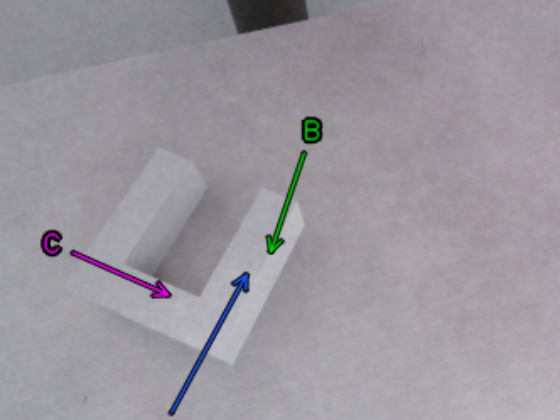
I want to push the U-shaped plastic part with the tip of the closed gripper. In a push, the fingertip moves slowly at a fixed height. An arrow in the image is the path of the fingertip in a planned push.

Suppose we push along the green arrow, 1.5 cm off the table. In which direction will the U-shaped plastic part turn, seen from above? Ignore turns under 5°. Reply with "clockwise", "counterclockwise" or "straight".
clockwise
